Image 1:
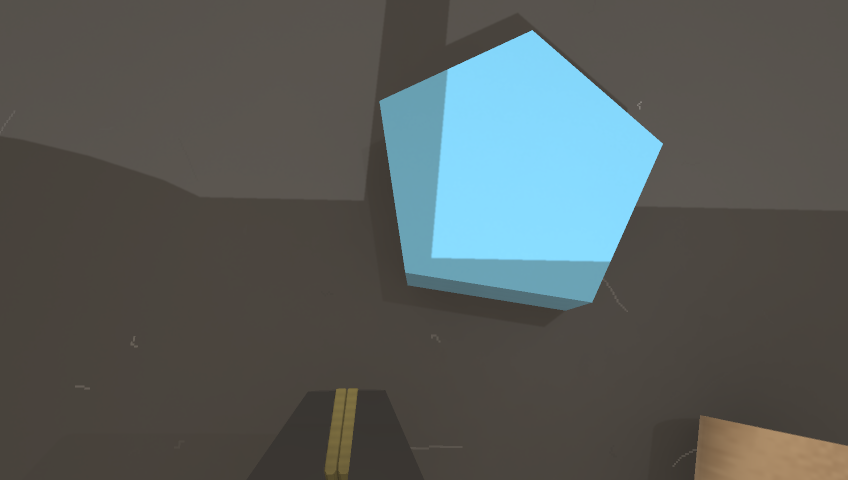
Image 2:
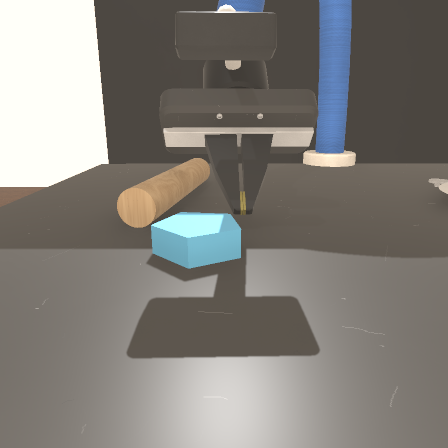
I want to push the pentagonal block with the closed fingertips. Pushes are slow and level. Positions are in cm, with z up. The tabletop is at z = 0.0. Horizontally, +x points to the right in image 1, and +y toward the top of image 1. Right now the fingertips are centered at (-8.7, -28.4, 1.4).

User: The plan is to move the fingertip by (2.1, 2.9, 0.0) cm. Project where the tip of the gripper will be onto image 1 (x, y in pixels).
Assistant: (454, 250)

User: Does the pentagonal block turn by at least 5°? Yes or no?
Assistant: No

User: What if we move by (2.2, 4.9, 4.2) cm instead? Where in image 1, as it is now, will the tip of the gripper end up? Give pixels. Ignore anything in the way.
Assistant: (482, 53)

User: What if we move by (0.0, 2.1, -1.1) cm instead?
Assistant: (358, 296)
